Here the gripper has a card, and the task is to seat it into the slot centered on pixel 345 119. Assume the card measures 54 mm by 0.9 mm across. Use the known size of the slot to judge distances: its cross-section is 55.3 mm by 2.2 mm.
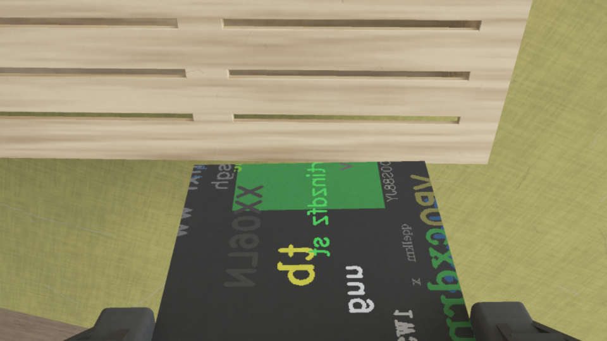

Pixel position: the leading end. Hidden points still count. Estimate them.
[309, 163]
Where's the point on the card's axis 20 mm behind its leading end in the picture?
[310, 226]
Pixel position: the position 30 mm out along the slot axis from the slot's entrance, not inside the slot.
[349, 202]
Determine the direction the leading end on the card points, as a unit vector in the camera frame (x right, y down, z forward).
[0.00, -0.65, 0.76]
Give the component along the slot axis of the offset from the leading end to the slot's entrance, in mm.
11.2
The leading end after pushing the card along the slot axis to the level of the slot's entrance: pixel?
[310, 136]
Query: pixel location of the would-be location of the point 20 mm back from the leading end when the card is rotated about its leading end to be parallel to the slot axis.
[307, 224]
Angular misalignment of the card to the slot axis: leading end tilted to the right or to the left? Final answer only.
Left
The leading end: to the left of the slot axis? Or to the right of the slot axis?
Left
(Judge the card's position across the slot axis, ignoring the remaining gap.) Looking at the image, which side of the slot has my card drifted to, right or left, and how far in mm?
Left, 8.7 mm
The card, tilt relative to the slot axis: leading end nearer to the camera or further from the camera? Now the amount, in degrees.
1° nearer
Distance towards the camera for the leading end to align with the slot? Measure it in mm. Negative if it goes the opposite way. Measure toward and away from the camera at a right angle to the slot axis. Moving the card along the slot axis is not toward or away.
4.8
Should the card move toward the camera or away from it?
toward
